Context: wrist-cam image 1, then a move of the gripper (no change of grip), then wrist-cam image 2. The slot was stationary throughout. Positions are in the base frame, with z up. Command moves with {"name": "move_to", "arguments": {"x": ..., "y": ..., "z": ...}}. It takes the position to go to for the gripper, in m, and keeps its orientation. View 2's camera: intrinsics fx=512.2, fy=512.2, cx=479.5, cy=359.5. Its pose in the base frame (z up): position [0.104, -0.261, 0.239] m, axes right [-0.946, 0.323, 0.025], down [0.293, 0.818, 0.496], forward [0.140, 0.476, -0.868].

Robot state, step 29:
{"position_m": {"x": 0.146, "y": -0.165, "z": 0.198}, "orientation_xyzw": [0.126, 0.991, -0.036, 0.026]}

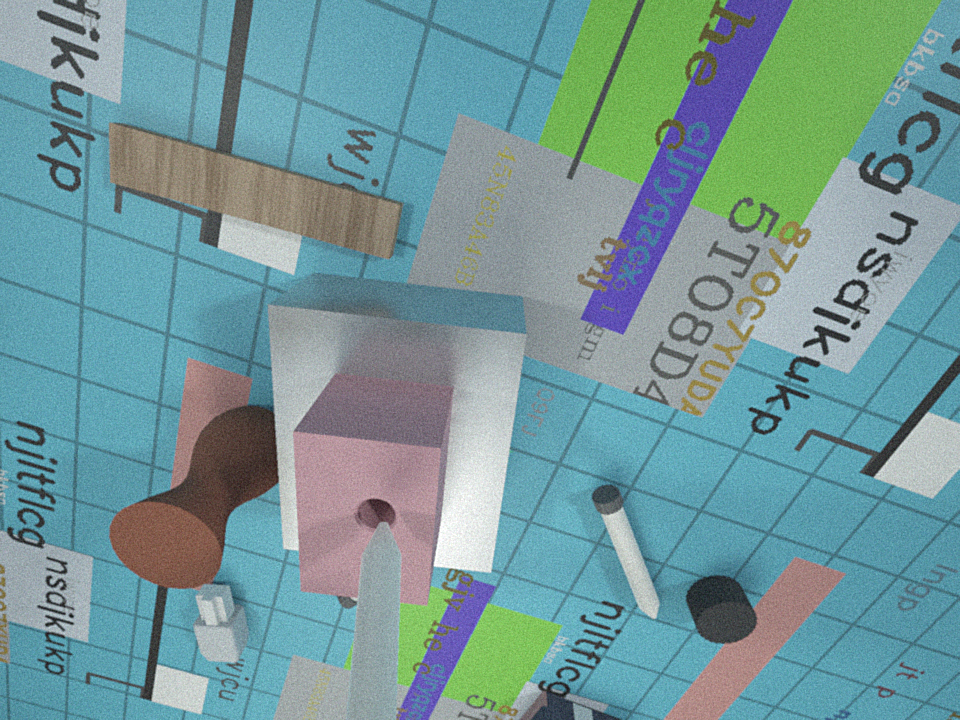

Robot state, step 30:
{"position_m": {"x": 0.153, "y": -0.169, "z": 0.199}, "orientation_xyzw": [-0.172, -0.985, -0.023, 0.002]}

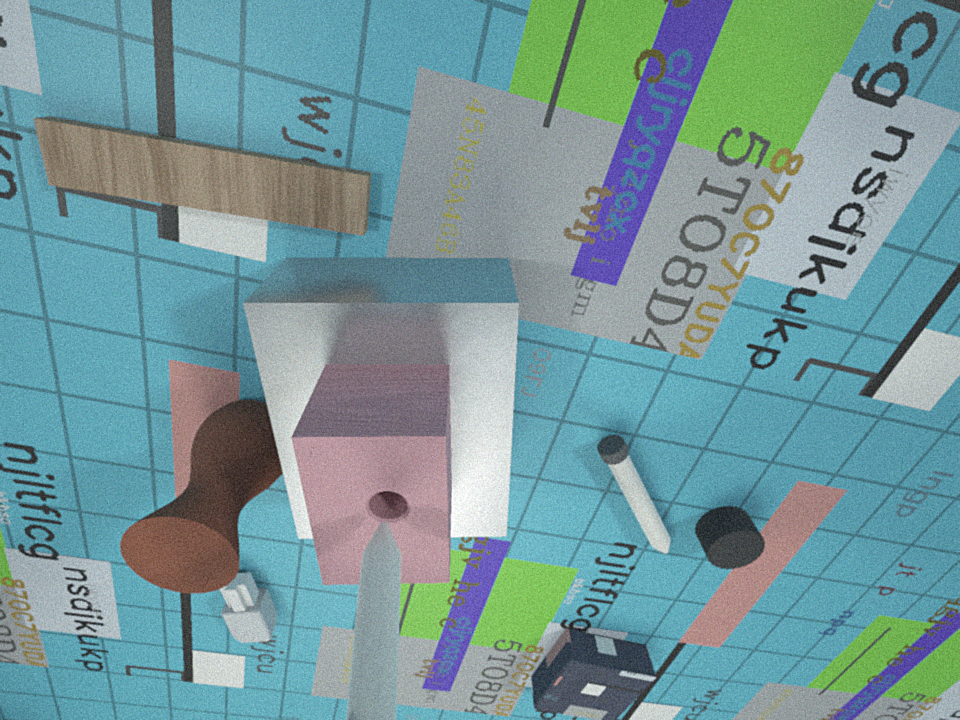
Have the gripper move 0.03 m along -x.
{"name": "move_to", "arguments": {"x": 0.123, "y": -0.169, "z": 0.199}}
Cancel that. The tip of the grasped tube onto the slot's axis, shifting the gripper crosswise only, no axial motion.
{"name": "move_to", "arguments": {"x": 0.153, "y": -0.169, "z": 0.199}}
